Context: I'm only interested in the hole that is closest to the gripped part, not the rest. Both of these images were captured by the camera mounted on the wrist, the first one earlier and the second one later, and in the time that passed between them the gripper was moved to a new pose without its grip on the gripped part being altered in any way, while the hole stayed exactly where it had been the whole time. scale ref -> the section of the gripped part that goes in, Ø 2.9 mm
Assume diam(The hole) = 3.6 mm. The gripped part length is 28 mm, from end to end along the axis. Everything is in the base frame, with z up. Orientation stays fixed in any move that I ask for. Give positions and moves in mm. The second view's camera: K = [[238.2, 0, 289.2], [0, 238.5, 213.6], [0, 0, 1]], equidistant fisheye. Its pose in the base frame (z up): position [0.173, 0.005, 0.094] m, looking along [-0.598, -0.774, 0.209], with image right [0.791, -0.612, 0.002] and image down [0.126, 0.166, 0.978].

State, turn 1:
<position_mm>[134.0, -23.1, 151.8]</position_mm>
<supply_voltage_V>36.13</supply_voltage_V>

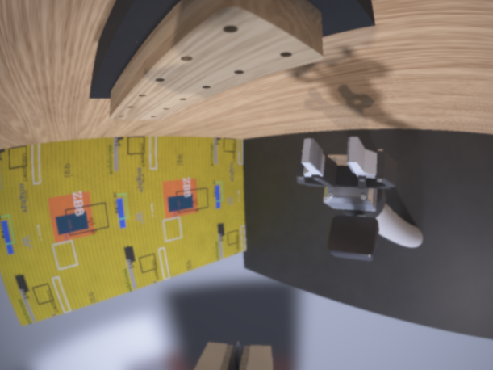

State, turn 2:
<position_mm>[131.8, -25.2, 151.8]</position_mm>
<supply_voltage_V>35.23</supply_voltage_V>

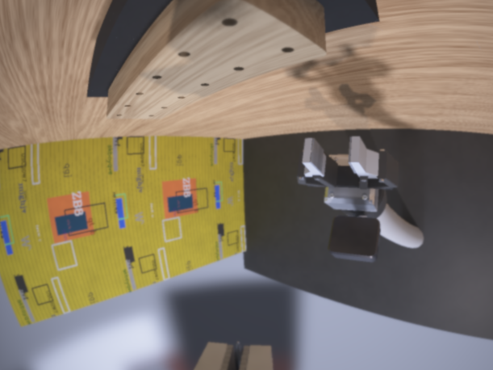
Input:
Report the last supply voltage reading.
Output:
35.23 V
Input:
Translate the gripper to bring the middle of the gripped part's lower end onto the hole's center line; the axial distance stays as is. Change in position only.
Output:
[0.4, -0.3, 0.0]
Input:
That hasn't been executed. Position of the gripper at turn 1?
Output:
[134.0, -23.1, 151.8]
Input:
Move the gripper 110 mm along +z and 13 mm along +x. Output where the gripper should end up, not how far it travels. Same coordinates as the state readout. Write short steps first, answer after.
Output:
Now at [131.8, -25.2, 151.8]
Move by [13.0, 0.0, 110.0]
x: 131.8 + 13.0 = 144.8
y: -25.2 + 0.0 = -25.2
z: 151.8 + 110.0 = 261.8
So: [144.8, -25.2, 261.8]
